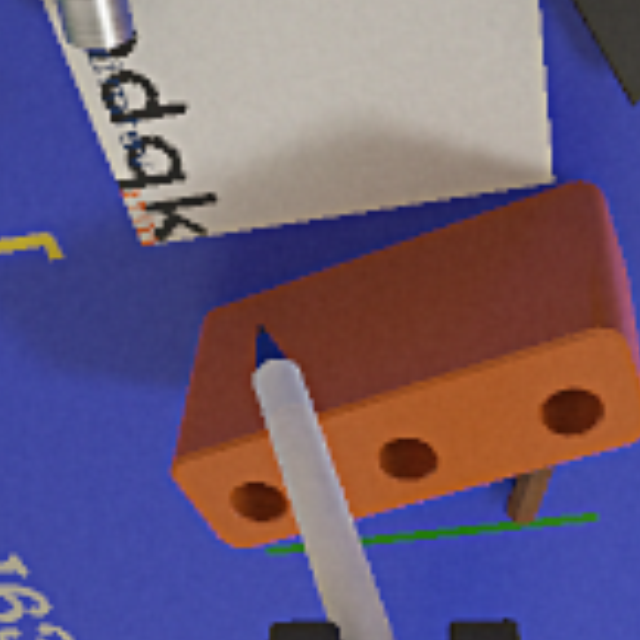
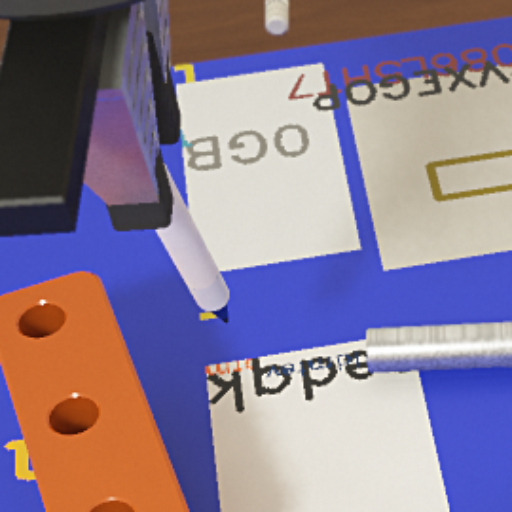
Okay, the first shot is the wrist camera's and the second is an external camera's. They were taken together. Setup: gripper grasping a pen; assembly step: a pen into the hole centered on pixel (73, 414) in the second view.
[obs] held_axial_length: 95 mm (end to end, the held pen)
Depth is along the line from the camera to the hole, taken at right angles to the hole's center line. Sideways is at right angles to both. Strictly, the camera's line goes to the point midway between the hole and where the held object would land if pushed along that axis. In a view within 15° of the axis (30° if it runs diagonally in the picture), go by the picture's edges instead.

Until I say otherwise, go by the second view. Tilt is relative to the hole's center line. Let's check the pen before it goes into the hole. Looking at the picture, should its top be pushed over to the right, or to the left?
Right

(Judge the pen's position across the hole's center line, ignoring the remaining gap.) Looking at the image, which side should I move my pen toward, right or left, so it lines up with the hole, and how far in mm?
Left, 38.0 mm

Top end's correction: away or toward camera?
away

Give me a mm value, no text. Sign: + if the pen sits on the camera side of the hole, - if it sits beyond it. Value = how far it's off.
-11.6

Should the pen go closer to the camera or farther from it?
Closer
